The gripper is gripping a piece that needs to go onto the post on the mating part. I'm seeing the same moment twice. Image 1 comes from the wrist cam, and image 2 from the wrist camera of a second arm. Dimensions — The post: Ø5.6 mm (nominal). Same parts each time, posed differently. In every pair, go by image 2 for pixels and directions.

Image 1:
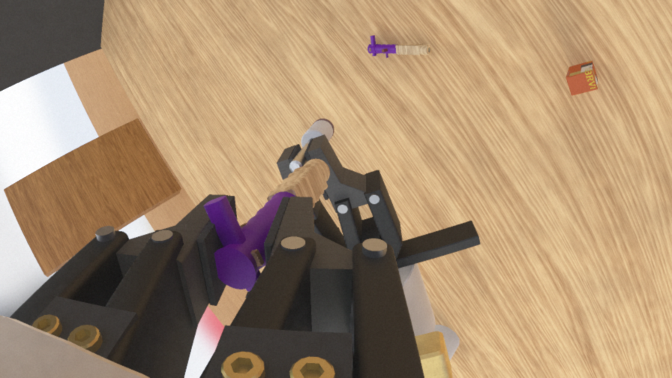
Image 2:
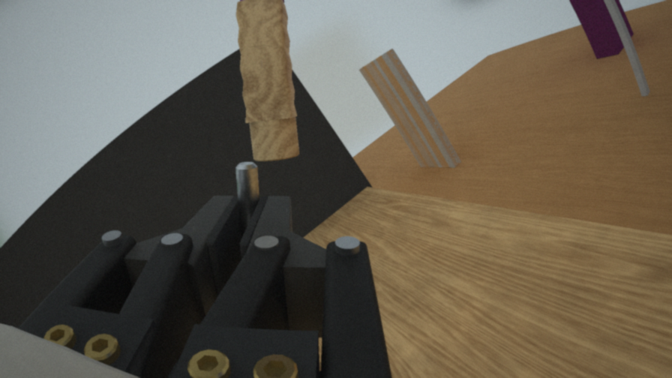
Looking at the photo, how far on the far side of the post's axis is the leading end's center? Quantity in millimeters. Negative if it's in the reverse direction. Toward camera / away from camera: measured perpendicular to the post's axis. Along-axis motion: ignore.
-6
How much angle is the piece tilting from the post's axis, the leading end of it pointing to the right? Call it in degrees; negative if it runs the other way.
+4.4
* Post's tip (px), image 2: [246, 163]
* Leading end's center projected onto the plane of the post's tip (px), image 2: [276, 166]

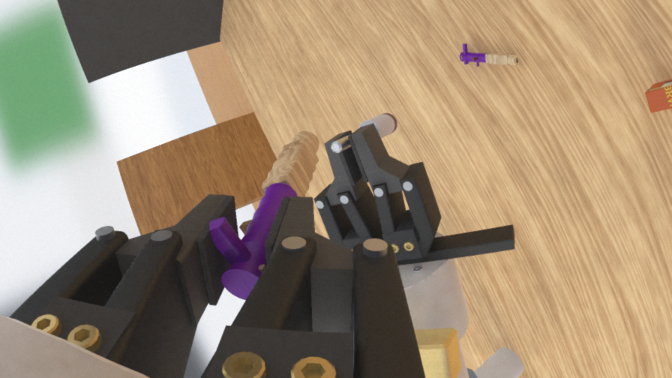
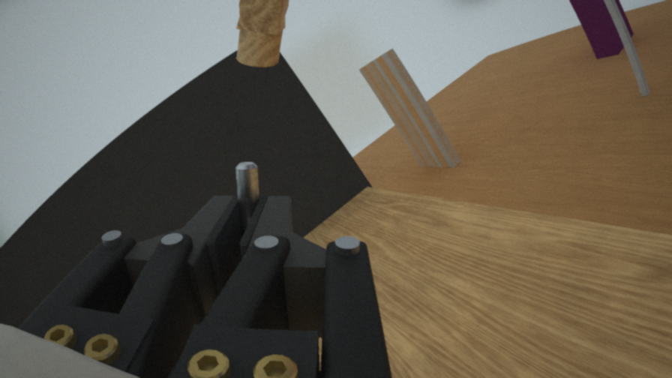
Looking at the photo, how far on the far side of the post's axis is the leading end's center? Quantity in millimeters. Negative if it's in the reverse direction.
+6
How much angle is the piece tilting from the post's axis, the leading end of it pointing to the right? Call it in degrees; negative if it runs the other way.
-6.4
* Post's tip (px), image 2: [246, 163]
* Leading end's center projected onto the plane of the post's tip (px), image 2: [260, 157]

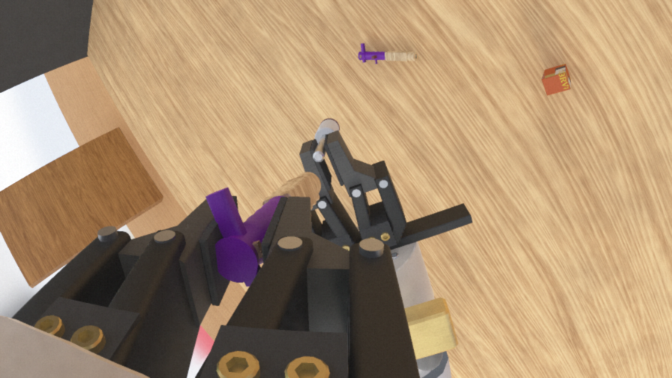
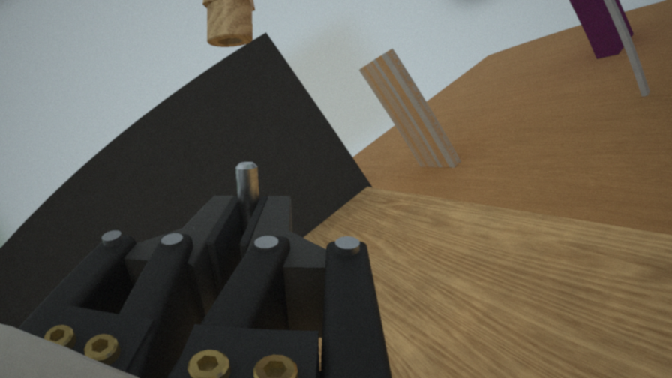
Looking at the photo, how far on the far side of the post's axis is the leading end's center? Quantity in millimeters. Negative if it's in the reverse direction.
-2
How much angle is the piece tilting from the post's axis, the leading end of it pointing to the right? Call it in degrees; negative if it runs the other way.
+1.1
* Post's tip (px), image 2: [246, 163]
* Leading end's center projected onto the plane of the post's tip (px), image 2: [234, 165]

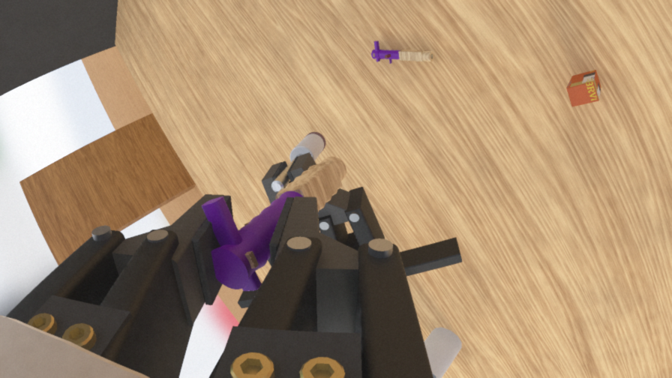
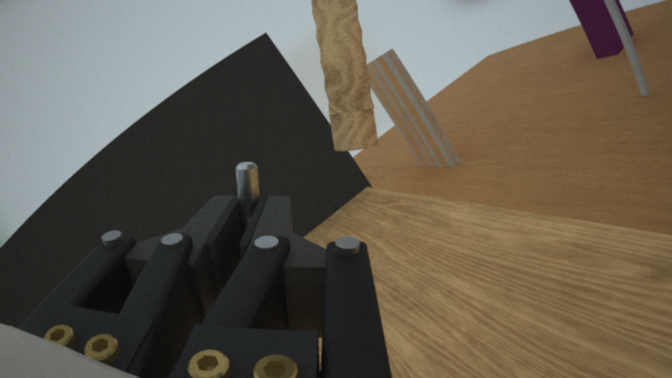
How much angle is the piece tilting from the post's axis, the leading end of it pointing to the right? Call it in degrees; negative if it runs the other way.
+8.8
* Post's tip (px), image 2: [246, 163]
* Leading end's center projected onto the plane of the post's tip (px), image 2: [356, 162]

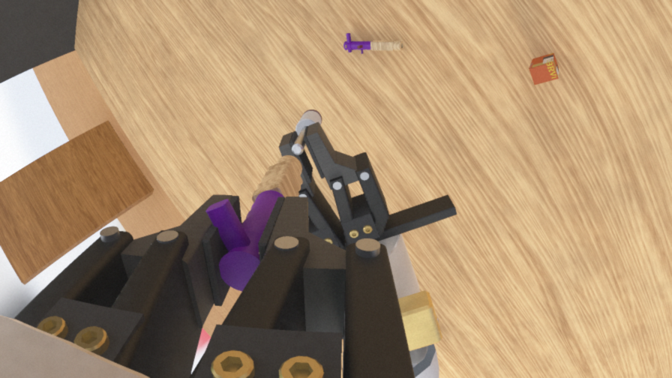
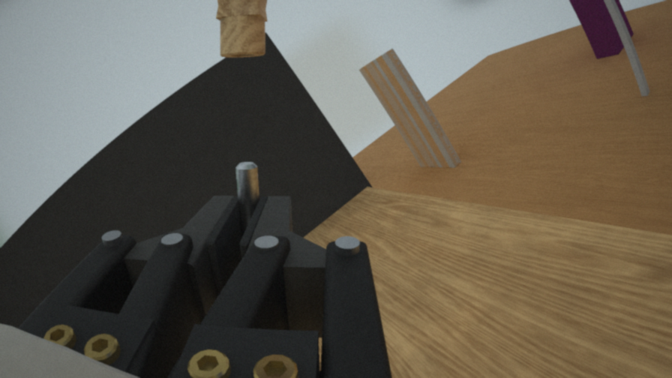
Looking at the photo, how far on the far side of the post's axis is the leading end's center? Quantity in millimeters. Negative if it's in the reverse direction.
0
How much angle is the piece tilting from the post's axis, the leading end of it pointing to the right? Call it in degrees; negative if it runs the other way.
0.0
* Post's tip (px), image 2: [246, 163]
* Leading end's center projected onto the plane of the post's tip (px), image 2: [246, 163]

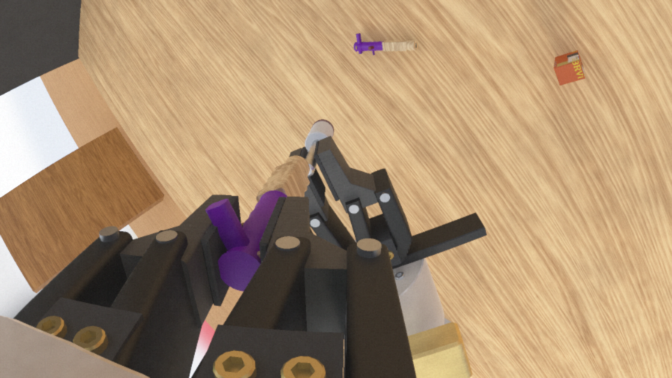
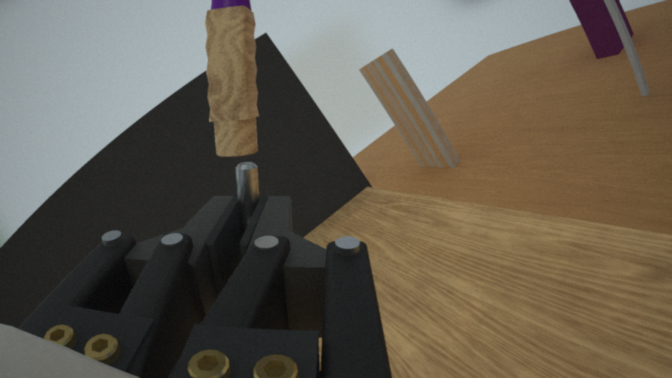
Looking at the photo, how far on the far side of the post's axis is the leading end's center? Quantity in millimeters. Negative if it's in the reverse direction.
+4
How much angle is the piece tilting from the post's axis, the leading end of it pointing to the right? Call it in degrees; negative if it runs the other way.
+1.2
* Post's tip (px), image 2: [246, 163]
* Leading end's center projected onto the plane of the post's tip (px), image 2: [237, 160]
